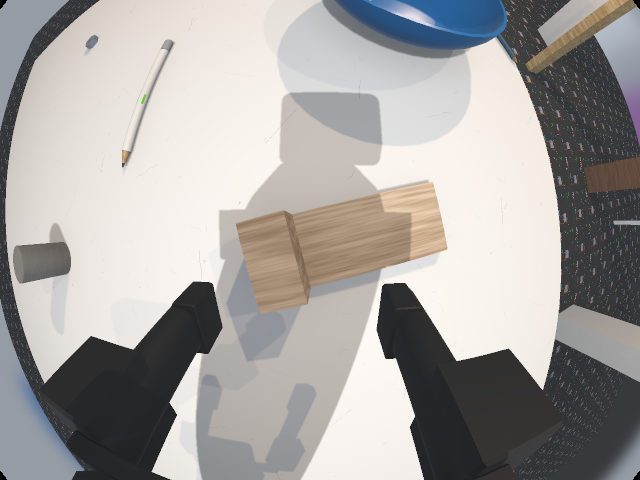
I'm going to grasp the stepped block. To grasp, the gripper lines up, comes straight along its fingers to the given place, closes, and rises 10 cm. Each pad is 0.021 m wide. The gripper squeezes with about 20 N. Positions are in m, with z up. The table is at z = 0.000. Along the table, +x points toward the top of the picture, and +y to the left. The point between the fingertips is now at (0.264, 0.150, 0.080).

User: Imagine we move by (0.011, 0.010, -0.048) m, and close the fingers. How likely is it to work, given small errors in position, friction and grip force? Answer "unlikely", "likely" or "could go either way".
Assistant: likely

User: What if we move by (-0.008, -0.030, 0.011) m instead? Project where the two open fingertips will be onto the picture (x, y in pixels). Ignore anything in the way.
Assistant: (284, 339) and (453, 329)

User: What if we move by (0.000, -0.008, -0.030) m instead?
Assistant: (253, 290) and (379, 290)

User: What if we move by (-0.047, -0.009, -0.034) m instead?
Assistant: (262, 362) and (374, 362)

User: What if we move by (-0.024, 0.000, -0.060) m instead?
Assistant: (256, 313) and (356, 313)
